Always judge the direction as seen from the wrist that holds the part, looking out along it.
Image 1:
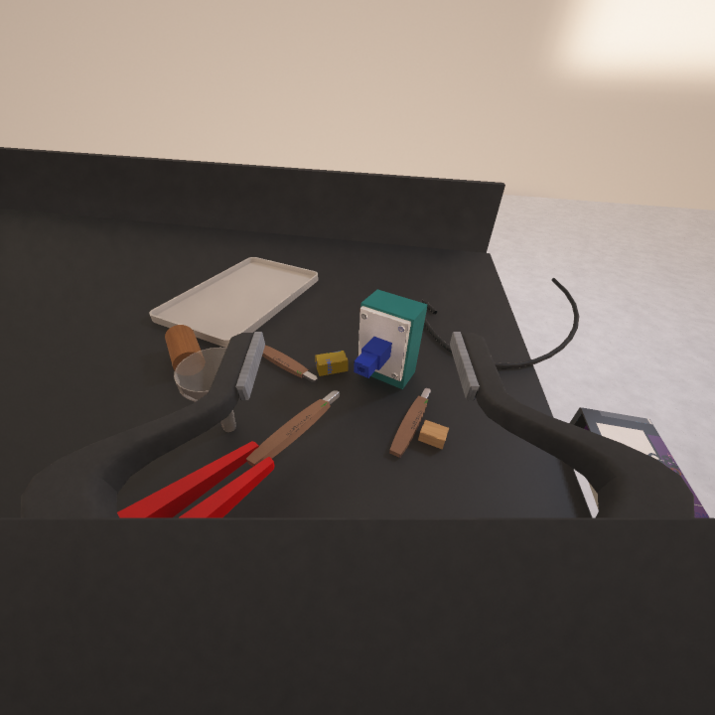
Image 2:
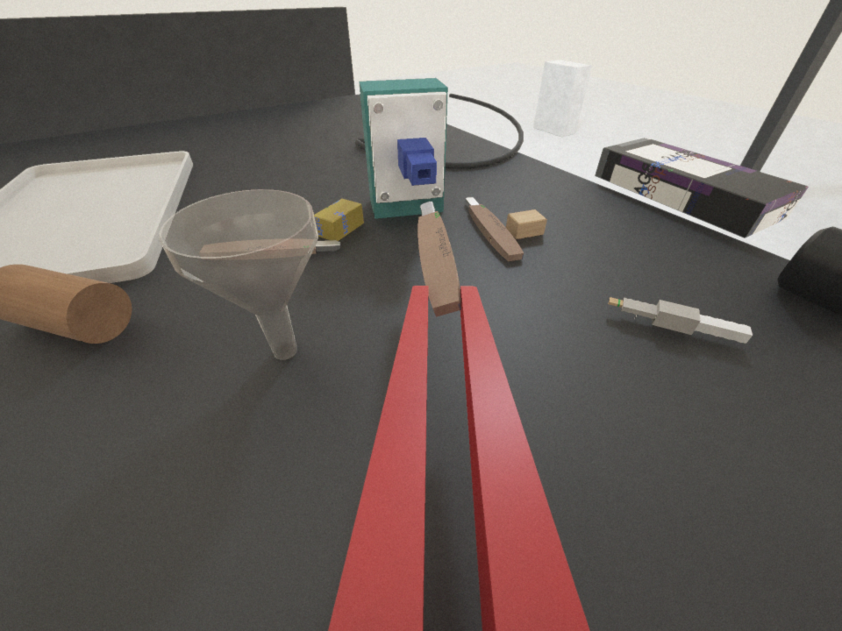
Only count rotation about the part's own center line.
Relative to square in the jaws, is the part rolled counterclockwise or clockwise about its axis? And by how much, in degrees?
counterclockwise, 17°
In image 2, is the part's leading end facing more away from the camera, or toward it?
away
